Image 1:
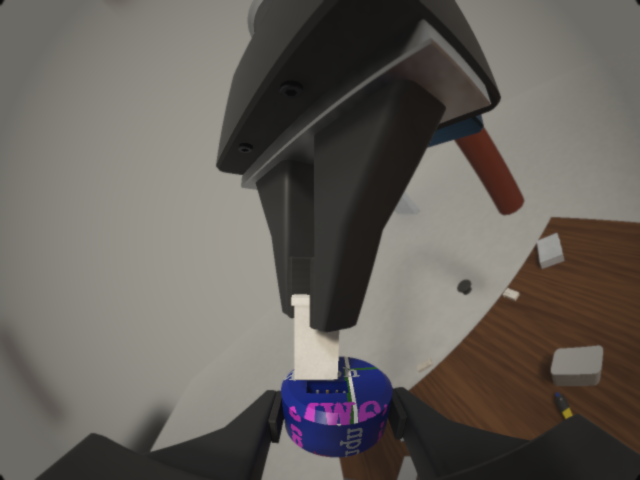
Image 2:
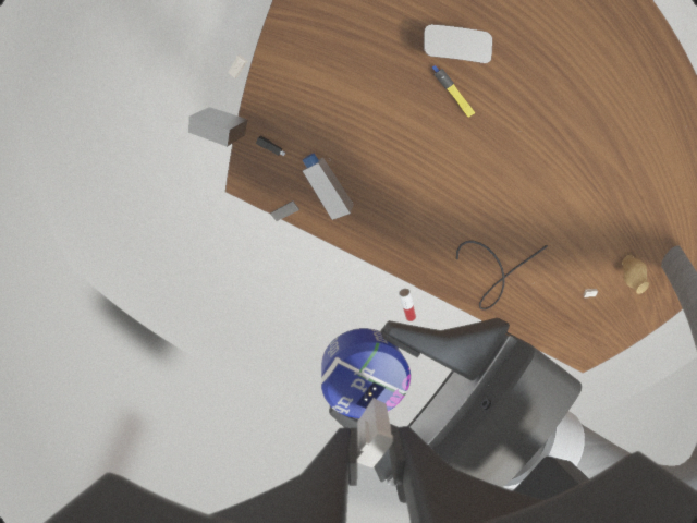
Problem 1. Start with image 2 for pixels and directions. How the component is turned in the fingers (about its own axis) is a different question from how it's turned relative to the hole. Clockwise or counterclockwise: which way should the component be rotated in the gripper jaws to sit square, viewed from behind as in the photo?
Counterclockwise
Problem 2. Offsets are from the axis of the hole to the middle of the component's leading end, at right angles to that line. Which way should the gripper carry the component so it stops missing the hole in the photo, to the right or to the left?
It should carry it to the right.
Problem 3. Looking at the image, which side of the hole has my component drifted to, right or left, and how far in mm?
Left, 1.3 mm
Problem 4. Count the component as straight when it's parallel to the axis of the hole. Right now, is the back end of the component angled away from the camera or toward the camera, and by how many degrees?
Toward the camera, 7 degrees
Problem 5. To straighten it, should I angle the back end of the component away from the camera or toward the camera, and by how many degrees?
Away from the camera, 7 degrees
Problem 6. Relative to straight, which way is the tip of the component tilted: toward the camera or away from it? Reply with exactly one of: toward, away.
away
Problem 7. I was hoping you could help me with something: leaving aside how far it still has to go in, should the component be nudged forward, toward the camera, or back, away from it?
forward
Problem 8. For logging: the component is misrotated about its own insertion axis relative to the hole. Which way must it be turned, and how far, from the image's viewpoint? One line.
clockwise 4 degrees
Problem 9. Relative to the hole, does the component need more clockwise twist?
Yes.
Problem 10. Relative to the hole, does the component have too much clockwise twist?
No.
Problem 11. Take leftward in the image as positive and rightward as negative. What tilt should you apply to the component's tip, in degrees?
5°
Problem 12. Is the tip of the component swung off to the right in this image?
Yes.
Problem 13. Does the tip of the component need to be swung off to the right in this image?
No.
